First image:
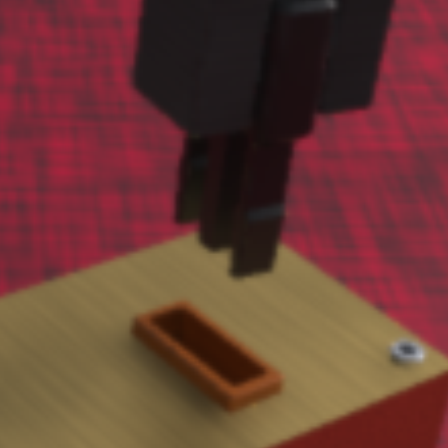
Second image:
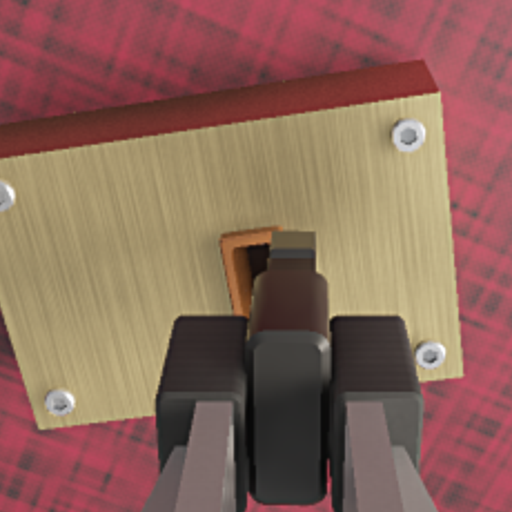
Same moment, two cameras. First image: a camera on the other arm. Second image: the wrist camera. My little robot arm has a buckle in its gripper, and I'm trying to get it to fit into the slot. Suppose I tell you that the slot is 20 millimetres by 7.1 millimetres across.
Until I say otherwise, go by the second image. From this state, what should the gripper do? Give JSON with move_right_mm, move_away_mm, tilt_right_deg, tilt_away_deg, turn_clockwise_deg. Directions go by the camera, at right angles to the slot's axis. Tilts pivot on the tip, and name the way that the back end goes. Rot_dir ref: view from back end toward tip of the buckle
{"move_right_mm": -4.9, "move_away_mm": 8.0, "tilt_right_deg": 0, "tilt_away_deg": 0, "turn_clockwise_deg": -9}
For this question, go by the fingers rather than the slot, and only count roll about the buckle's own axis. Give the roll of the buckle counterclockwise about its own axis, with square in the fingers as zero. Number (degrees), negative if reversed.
0
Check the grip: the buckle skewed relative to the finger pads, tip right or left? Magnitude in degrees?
Right, 1°
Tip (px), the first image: [222, 244]
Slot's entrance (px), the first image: [207, 345]
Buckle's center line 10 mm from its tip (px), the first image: [231, 184]
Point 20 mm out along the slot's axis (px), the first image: [224, 227]
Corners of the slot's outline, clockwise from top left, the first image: [145, 318], [182, 305], [271, 373], [233, 388]
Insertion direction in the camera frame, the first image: [-0.07, 0.80, 0.60]
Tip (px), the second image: [293, 286]
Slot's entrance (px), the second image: [261, 301]
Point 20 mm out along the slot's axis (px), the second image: [255, 355]
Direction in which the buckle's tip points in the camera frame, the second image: [0.02, -0.48, 0.88]
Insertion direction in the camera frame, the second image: [0.02, -0.48, 0.88]
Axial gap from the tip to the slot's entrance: 11.5 mm
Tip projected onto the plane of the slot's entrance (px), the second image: [295, 258]
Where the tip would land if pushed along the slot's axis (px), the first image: [212, 310]
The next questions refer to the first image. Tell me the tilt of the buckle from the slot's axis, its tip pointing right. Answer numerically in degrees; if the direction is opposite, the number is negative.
0
